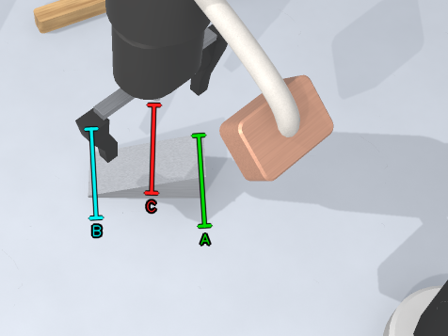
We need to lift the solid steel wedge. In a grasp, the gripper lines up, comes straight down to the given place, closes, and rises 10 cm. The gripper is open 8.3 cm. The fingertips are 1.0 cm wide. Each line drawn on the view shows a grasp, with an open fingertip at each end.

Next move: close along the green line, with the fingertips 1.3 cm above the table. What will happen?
It's held firmly, and lifts cleanly.
